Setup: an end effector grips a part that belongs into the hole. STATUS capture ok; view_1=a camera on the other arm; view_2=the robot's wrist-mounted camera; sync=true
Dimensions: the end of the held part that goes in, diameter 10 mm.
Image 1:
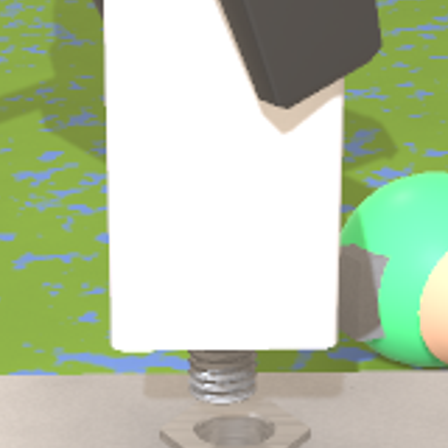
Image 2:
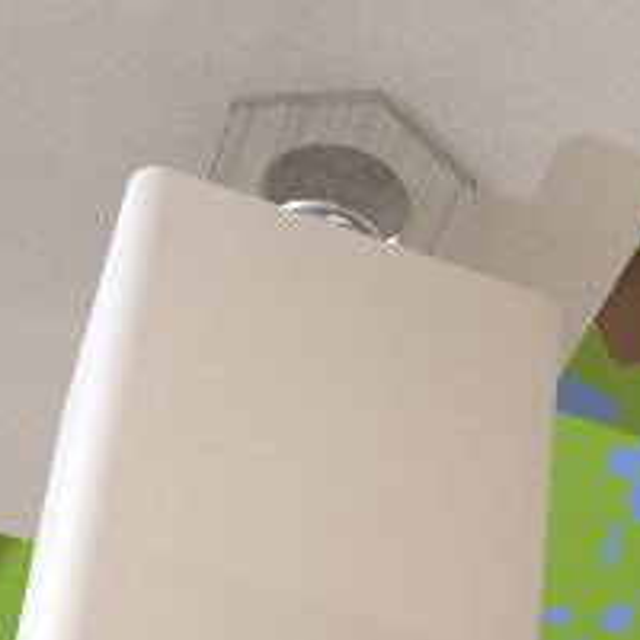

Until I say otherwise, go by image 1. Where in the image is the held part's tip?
(222, 391)

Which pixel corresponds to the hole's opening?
(234, 428)

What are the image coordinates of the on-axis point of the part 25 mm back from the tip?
(222, 225)

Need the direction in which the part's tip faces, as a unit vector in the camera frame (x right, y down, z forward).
[0.06, 0.88, 0.47]

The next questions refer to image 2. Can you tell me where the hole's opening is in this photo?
(337, 202)

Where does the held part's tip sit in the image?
(323, 242)

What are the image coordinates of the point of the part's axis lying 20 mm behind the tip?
(294, 444)

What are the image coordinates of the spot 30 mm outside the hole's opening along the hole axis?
(296, 501)

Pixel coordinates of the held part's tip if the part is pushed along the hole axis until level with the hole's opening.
(331, 183)

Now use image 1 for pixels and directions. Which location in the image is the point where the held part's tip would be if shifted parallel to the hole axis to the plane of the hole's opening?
(222, 431)

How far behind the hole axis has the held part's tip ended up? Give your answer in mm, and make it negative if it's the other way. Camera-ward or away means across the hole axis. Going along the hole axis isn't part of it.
-1.0
